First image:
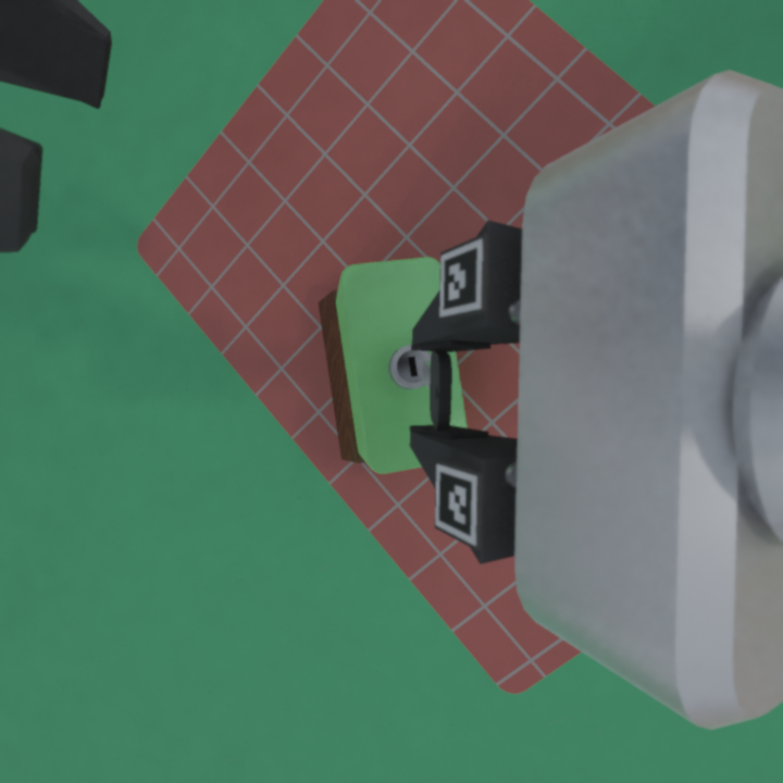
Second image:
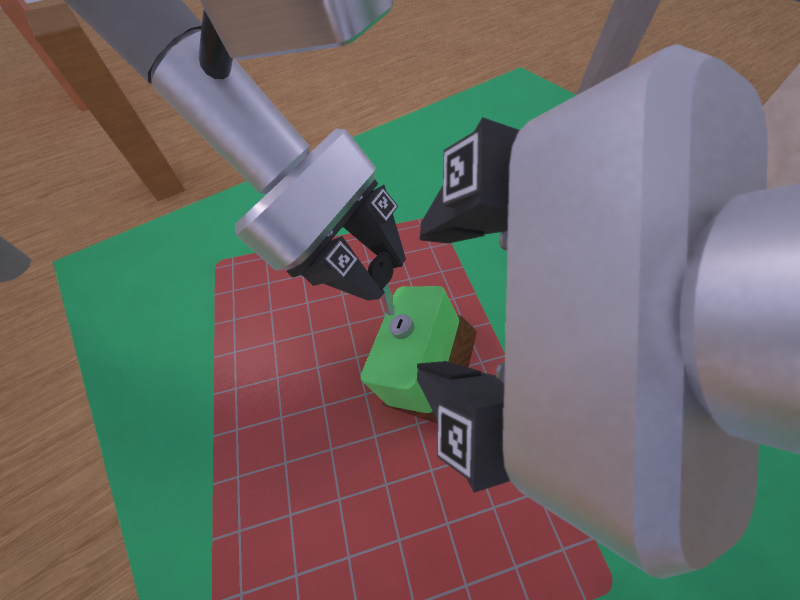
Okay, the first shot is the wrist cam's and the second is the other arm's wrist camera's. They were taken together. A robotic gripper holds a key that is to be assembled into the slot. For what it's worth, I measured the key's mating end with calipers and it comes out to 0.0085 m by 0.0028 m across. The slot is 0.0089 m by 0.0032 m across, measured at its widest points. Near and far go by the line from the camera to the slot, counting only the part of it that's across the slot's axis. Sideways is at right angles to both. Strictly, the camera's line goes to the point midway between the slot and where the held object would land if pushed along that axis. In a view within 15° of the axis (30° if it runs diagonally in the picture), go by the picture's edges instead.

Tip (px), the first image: (425, 369)
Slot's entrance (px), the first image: (412, 366)
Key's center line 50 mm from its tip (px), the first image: (443, 393)
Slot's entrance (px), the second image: (399, 323)
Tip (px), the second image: (392, 314)
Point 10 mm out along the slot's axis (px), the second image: (394, 316)
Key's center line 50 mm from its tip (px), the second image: (378, 263)
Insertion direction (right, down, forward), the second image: [0.40, 0.61, 0.69]
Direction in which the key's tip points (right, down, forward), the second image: [0.18, 0.73, 0.66]
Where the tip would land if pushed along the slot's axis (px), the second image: (397, 321)
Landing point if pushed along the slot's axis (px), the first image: (420, 371)
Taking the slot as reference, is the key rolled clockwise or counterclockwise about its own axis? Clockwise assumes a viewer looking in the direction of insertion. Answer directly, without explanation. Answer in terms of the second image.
Clockwise
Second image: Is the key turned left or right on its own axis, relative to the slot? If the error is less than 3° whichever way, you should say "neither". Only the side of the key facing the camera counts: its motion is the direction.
Left
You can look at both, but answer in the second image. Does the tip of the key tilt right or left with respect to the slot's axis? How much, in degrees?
Left, 15°
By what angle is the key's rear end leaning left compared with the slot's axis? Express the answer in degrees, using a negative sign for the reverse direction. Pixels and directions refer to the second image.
-15
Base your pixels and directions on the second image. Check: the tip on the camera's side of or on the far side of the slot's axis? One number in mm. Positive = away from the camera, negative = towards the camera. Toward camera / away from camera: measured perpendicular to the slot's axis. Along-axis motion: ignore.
3.9
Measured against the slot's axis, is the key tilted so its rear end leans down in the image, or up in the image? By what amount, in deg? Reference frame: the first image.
Down, 12°
